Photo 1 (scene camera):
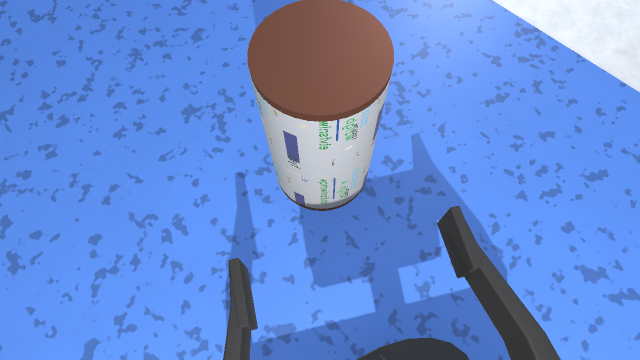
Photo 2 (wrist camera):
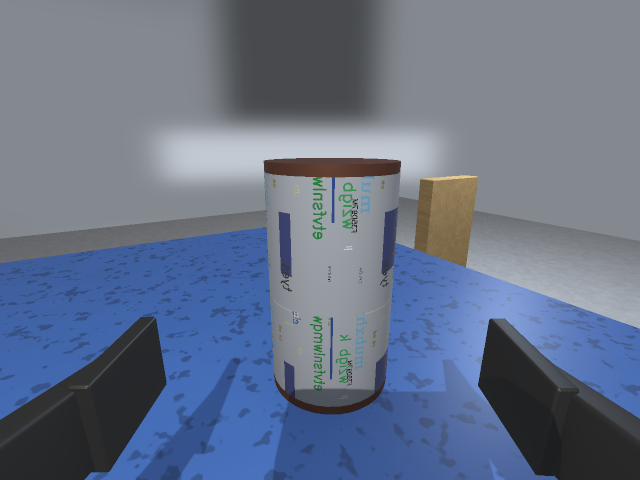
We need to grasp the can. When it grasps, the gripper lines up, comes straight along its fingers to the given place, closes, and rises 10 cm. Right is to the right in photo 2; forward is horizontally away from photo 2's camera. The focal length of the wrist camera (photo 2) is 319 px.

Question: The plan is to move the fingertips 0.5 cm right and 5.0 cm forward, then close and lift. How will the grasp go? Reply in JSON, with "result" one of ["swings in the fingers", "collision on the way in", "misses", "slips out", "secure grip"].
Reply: {"result": "slips out"}
